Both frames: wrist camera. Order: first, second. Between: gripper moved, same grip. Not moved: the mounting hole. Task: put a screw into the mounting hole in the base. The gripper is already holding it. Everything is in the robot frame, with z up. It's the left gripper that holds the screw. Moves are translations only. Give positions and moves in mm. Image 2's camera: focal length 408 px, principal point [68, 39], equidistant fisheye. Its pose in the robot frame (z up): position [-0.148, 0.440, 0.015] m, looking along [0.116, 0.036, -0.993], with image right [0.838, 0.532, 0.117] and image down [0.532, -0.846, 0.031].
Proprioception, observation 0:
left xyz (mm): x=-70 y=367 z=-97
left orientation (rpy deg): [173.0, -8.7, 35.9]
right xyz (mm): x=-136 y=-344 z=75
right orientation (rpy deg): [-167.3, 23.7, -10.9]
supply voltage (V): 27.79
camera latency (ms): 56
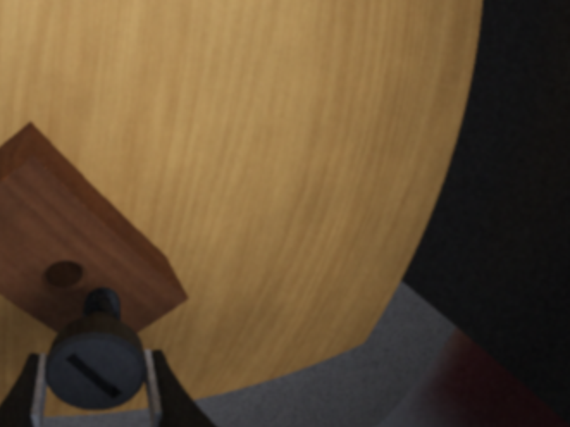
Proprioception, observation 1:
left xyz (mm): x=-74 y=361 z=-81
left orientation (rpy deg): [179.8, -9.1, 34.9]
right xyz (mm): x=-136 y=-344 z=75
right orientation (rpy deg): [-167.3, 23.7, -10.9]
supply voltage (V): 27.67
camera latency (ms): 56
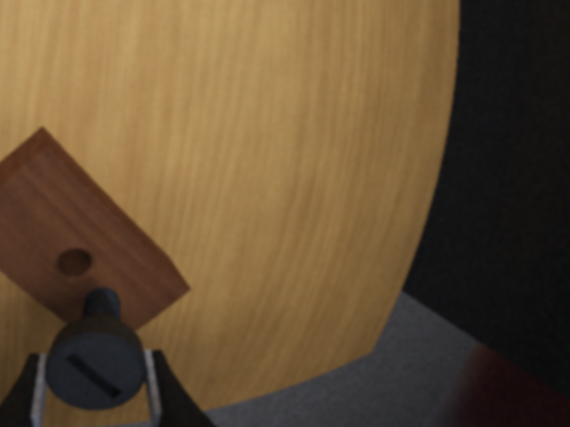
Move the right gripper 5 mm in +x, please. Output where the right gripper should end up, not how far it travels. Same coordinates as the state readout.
x=-131 y=-344 z=75
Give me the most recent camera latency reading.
56 ms
